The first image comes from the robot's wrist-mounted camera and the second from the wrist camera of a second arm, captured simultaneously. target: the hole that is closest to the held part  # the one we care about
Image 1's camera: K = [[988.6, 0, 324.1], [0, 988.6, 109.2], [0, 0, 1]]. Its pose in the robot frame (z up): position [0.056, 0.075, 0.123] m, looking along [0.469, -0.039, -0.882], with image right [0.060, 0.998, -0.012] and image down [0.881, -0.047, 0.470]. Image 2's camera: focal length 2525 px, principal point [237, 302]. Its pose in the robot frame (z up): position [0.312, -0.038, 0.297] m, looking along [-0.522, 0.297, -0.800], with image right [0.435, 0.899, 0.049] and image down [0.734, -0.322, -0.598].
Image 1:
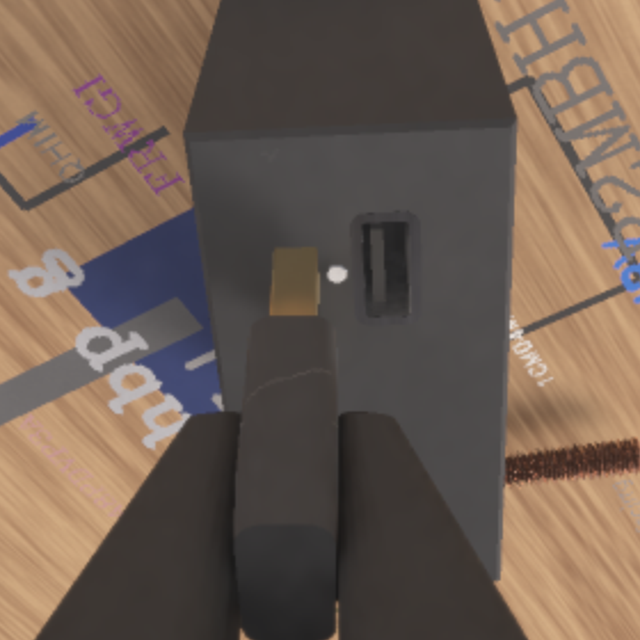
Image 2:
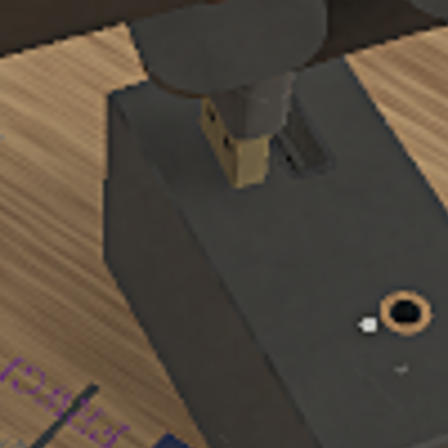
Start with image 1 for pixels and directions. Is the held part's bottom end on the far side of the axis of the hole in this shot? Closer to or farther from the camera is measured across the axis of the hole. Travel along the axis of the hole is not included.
yes
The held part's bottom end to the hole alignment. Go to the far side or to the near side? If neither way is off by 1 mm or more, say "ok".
near side
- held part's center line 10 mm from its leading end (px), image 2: [237, 104]
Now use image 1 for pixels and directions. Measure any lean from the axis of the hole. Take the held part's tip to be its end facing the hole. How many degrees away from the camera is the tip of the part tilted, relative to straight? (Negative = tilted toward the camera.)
-2.2°
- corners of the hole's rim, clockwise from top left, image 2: [255, 108], [288, 97], [330, 162], [296, 174]
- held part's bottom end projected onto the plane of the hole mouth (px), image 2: [231, 161]
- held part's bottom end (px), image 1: [297, 291]
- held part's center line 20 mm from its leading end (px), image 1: [292, 441]
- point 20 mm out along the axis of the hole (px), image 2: [302, 34]
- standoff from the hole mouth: 1.9 mm
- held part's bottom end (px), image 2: [231, 151]
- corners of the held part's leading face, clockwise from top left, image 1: [273, 246], [317, 245], [319, 333], [278, 333]
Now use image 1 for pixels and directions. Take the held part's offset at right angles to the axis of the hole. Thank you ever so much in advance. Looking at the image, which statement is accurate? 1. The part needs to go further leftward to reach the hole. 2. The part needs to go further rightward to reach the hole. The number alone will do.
2
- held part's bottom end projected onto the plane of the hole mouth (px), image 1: [298, 279]
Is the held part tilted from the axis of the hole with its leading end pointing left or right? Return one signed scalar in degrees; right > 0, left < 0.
-0.7
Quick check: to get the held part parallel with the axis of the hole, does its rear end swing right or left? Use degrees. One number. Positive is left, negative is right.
0.7
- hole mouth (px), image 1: [386, 270]
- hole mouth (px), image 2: [292, 135]
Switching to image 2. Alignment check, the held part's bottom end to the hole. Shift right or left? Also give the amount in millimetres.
7.9 mm right
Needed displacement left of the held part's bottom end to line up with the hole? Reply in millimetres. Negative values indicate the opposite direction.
-7.9
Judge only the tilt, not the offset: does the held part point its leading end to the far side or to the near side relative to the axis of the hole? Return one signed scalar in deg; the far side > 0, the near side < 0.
1.6
